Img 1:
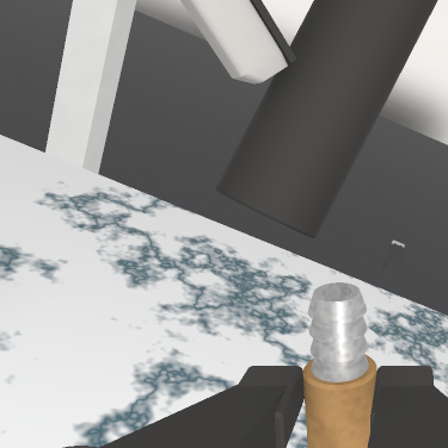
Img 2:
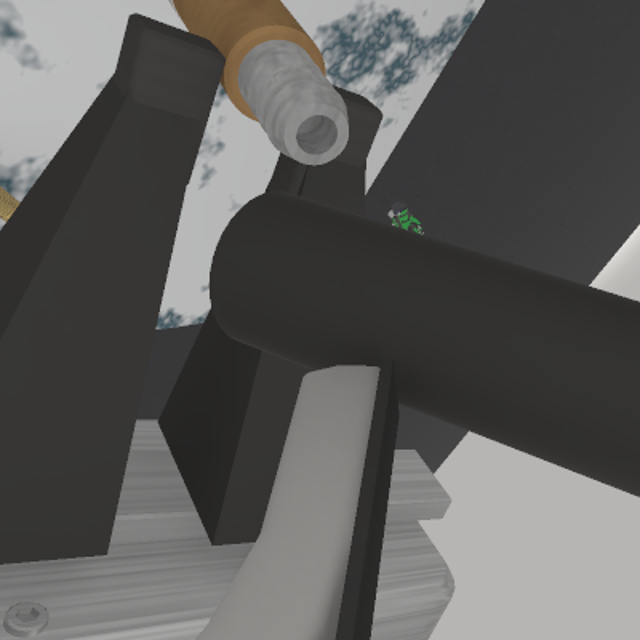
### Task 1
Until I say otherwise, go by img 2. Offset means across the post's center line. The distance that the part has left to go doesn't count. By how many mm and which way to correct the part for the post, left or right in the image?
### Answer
12.0 mm right
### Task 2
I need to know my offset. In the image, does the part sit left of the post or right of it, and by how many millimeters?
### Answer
Left of it, 12.0 mm
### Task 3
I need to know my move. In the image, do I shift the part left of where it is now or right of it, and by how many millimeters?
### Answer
Right of it, 12.0 mm
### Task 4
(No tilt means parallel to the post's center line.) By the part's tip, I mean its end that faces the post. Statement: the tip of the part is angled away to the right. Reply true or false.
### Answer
false
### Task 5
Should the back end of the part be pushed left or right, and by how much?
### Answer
Left, 34°
